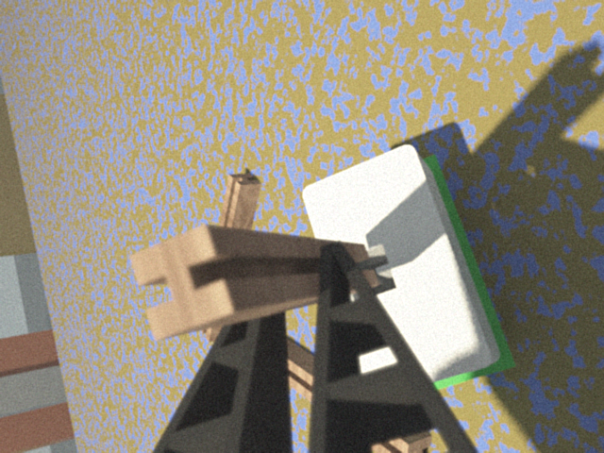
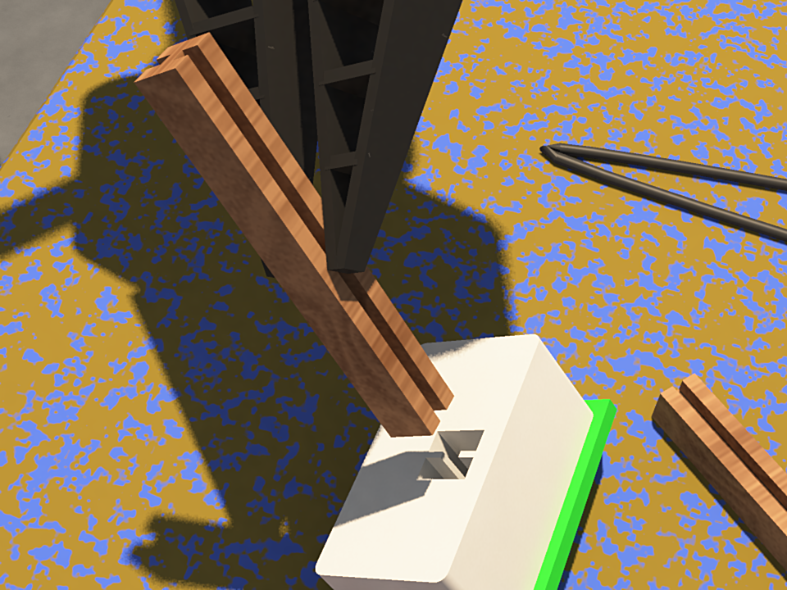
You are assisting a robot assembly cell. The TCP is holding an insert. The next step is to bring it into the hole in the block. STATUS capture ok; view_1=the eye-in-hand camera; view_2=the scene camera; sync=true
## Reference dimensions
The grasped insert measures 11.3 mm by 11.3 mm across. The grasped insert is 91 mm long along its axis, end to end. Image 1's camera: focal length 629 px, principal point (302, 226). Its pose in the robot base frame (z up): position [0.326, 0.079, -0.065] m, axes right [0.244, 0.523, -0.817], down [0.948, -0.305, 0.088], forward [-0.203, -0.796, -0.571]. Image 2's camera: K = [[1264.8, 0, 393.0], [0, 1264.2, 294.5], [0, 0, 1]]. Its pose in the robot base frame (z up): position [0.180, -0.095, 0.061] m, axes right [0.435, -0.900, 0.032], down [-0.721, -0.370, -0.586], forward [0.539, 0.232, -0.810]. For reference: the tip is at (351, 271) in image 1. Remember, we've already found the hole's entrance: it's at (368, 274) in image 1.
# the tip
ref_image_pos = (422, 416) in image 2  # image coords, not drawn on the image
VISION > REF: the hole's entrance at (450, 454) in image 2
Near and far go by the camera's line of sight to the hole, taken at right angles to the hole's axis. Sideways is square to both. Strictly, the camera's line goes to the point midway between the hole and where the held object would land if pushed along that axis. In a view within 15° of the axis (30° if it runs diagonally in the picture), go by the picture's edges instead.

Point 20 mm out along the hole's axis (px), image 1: (347, 267)
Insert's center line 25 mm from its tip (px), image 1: (326, 273)
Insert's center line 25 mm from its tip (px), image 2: (362, 330)
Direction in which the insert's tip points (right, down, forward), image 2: [0.49, 0.74, 0.46]
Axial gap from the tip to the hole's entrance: 13.2 mm
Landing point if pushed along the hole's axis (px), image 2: (453, 454)
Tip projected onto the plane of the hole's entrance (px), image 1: (365, 275)

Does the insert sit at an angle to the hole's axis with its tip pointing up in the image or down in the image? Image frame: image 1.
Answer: Up

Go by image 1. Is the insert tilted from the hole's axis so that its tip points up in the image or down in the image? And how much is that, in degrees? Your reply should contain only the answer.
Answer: 5° up

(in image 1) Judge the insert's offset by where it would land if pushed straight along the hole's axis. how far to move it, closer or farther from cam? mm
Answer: closer, 0.6 mm

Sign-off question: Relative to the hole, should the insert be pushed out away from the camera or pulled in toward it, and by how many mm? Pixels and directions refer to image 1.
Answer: In toward the camera, 0.6 mm

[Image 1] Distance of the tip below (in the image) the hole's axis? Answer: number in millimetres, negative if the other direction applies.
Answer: 0.5

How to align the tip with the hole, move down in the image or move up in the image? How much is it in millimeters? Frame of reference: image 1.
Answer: 0.5 mm up

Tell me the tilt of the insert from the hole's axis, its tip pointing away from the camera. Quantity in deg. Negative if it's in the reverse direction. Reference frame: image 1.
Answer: 5

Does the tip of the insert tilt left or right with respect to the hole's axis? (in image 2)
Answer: Left

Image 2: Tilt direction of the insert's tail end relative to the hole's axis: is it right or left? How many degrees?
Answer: 4° right

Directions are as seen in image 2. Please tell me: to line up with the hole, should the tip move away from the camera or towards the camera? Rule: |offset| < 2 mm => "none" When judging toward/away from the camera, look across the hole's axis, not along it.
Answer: none

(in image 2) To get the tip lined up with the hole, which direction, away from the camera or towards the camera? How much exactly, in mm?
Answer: 0.6 mm away
